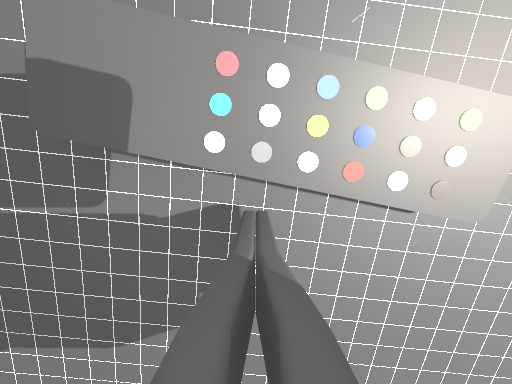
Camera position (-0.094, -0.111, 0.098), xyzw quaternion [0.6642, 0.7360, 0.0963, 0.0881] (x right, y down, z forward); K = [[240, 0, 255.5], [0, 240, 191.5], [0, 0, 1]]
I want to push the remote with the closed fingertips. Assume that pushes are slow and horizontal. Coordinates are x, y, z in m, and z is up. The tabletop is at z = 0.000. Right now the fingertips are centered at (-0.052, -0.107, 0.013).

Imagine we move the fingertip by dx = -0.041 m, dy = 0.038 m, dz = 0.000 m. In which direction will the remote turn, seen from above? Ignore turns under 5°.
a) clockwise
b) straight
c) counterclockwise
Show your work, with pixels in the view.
The push goes from (255, 238) to (377, 141).
In the view, it goes mostly right.
The center of mass is at (279, 119).
The push's line passes below the center of mass.
Pushing right, below the center of mass, turns it counterclockwise.
Answer: c

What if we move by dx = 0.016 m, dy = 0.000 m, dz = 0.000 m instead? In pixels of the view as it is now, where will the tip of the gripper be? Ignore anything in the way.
(251, 274)
